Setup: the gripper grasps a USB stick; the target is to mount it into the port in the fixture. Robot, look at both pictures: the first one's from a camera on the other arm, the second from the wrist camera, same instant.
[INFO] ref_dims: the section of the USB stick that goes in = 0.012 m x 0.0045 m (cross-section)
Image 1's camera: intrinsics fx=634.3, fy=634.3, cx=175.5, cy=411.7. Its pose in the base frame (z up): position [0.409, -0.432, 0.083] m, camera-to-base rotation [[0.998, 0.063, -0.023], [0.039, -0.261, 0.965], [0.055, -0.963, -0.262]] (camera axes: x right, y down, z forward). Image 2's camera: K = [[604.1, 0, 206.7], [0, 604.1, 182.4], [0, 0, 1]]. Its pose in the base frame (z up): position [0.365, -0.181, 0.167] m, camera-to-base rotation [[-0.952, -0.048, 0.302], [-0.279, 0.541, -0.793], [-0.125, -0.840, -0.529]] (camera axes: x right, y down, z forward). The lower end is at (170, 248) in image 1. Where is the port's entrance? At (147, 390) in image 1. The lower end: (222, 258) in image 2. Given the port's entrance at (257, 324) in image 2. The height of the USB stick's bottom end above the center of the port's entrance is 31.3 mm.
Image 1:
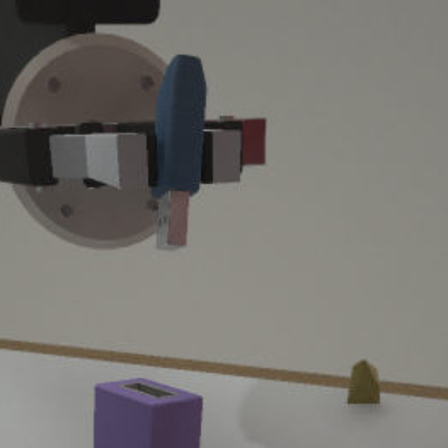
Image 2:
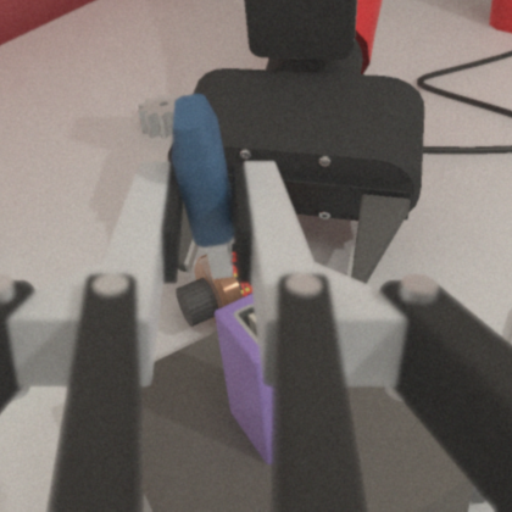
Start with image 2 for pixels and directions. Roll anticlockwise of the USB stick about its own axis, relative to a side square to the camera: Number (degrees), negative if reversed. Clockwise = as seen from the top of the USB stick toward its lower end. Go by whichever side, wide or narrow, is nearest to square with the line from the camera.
-8
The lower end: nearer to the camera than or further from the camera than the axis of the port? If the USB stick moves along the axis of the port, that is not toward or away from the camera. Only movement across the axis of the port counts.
nearer
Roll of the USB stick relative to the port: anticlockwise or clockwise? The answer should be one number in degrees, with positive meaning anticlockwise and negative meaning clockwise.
-29
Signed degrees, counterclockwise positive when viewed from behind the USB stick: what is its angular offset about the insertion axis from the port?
-29
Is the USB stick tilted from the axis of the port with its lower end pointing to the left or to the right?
right
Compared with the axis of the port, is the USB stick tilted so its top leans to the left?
yes
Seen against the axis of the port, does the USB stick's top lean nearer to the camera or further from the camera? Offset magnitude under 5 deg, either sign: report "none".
nearer
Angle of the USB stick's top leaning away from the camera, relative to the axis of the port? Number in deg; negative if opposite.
-6
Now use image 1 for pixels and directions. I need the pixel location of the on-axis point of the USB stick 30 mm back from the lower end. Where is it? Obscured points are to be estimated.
(179, 111)
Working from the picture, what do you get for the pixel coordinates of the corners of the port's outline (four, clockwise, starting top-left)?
(122, 385), (139, 383), (174, 394), (157, 397)
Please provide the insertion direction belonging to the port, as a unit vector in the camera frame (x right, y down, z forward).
[-0.06, 0.96, 0.26]
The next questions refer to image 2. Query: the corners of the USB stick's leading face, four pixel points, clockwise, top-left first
(212, 241), (231, 239), (233, 277), (212, 279)
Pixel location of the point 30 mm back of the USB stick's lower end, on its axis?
(198, 152)
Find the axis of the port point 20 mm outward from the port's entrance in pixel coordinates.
(250, 266)
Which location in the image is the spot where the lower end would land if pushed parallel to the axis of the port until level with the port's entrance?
(236, 354)
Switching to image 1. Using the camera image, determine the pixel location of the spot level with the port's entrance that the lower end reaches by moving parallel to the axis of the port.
(163, 380)
